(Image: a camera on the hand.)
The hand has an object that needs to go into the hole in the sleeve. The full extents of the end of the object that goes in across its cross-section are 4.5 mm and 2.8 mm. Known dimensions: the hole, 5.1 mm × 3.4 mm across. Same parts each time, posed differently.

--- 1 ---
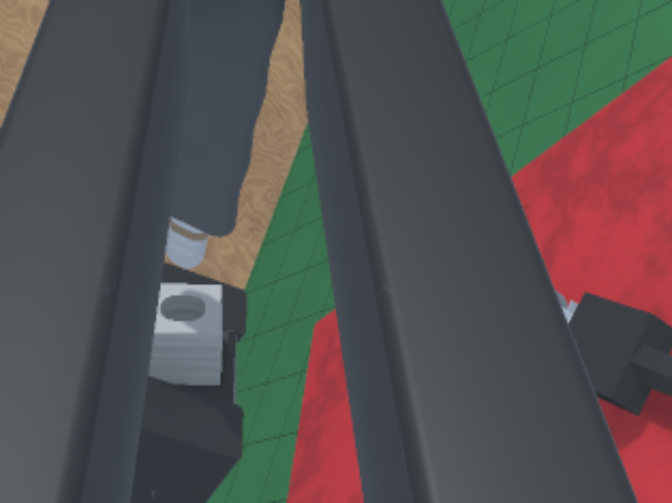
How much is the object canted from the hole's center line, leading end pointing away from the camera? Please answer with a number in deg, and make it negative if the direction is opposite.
2
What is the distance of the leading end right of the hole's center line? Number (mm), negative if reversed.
0.2
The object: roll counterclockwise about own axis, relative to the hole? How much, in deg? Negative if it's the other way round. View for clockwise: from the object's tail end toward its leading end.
-23
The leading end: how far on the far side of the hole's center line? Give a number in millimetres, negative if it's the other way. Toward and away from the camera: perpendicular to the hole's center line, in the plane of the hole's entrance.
2.7
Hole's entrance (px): (182, 308)
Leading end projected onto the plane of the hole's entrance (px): (184, 288)

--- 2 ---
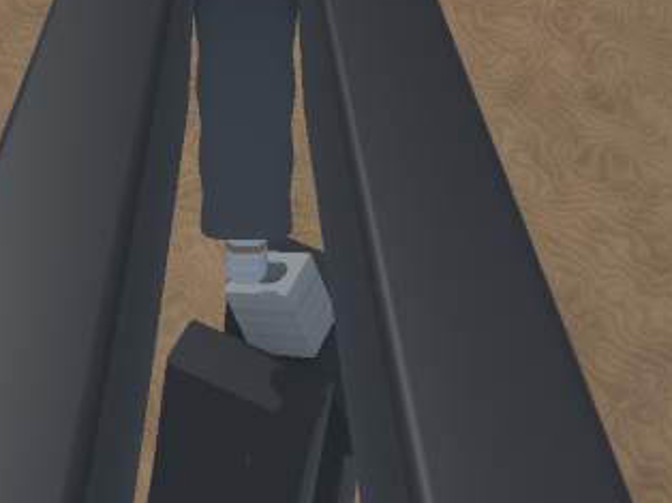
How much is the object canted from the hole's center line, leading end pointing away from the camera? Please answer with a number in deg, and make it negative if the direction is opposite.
16
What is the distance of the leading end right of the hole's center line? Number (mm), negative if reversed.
-2.3
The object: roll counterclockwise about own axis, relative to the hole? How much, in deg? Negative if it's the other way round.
24
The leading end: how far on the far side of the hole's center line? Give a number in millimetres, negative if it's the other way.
-2.6
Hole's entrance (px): (266, 272)
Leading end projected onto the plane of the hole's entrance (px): (254, 294)

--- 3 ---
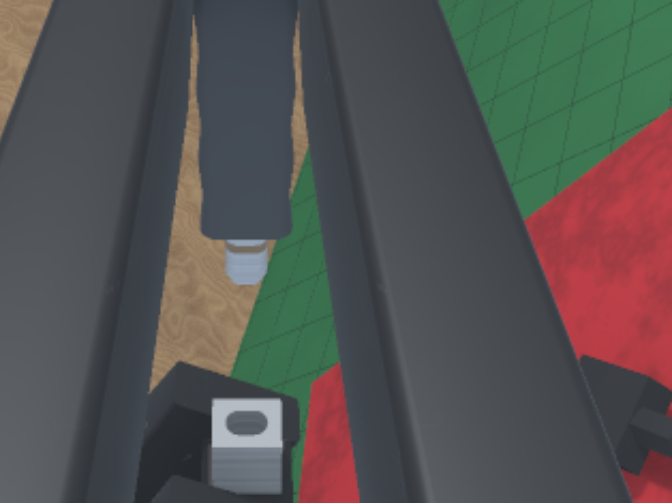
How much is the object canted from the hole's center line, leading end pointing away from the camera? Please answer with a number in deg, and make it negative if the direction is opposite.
0
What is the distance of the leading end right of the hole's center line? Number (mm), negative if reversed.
0.0
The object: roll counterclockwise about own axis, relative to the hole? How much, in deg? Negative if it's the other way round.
0
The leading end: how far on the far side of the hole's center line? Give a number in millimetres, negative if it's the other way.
0.0
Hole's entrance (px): (246, 422)
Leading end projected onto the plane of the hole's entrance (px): (246, 422)

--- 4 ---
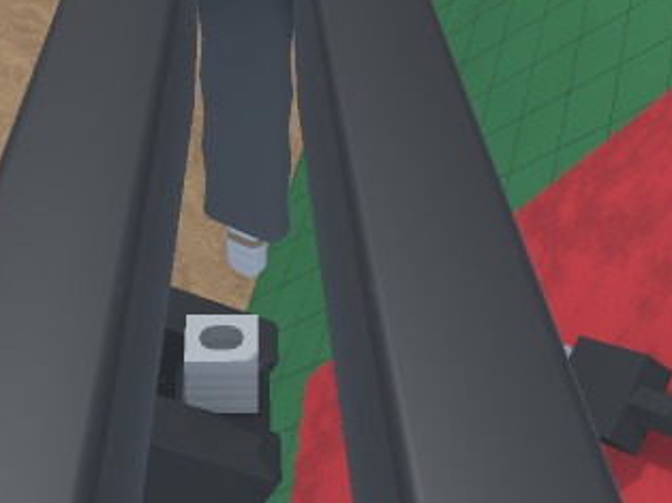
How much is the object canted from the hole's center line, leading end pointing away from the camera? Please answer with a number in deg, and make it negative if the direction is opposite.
3
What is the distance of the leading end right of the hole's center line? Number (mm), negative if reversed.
2.9
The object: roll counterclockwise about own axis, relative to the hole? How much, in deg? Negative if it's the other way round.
-29
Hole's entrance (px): (221, 337)
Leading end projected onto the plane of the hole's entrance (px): (246, 337)

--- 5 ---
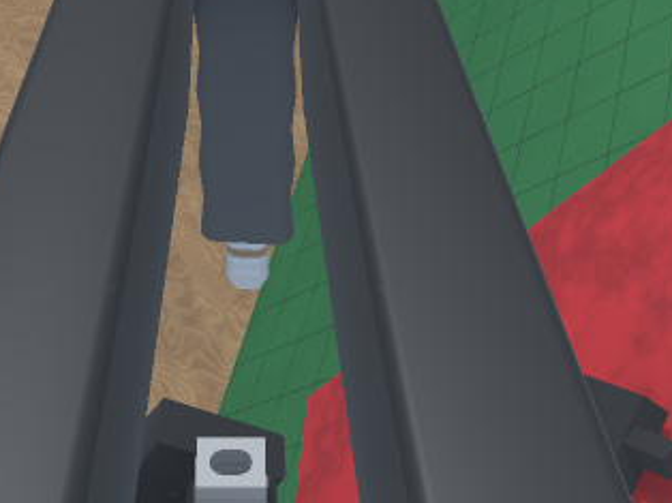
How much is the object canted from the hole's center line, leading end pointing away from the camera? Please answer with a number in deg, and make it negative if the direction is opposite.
-1
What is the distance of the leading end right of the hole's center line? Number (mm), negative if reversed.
2.1
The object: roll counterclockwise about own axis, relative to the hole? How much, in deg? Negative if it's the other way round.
-5
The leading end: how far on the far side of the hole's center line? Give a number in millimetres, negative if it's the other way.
2.1
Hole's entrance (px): (230, 462)
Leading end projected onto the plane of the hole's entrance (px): (248, 446)

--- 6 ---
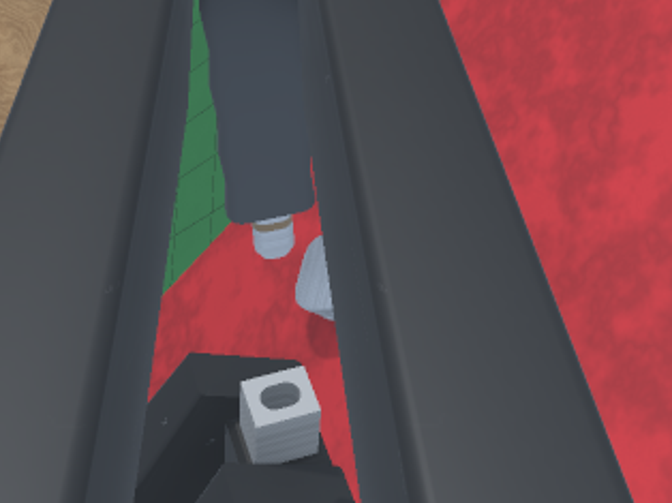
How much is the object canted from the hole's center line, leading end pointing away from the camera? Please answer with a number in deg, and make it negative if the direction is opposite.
2
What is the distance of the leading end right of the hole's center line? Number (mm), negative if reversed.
-1.4
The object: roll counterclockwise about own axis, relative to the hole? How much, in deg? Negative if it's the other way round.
-6
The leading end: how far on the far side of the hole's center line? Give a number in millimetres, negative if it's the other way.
0.2
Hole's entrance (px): (280, 395)
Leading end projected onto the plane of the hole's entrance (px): (269, 394)

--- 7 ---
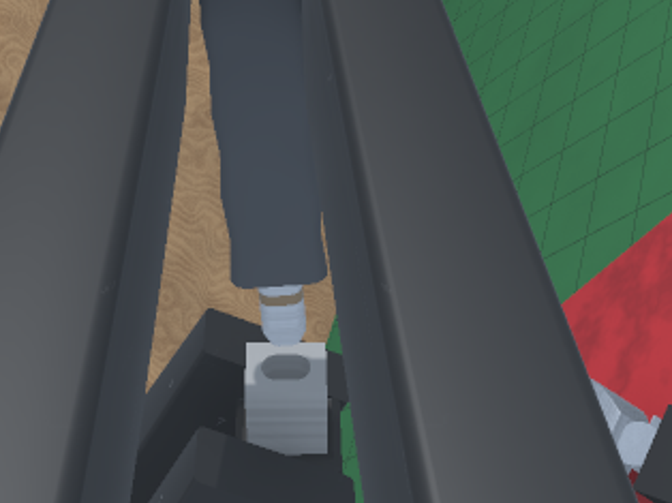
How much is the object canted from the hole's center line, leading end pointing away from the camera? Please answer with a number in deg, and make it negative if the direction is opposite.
-7
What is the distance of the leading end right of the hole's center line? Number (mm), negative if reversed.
0.1
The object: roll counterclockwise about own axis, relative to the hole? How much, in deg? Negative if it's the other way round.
2
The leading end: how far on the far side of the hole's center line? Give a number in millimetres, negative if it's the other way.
1.1
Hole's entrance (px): (285, 367)
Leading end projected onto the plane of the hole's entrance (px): (286, 358)

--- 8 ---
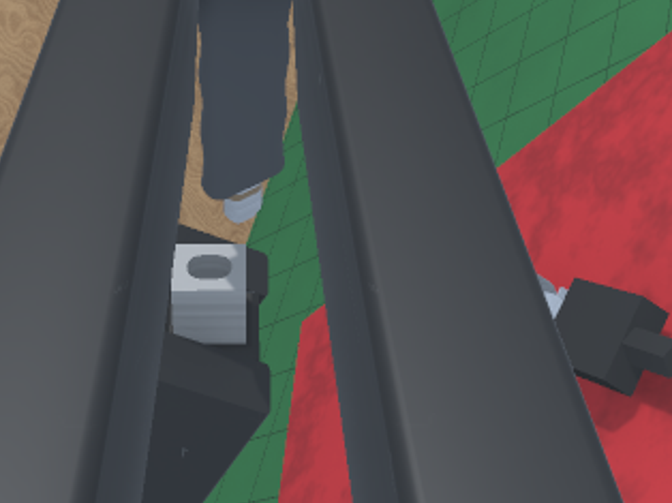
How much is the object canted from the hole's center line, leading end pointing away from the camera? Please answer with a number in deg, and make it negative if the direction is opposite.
10
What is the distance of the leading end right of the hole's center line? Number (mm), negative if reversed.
3.9
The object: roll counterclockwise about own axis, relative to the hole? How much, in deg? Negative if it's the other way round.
30
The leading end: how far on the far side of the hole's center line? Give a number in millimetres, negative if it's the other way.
5.5
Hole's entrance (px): (209, 266)
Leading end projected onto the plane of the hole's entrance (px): (242, 229)
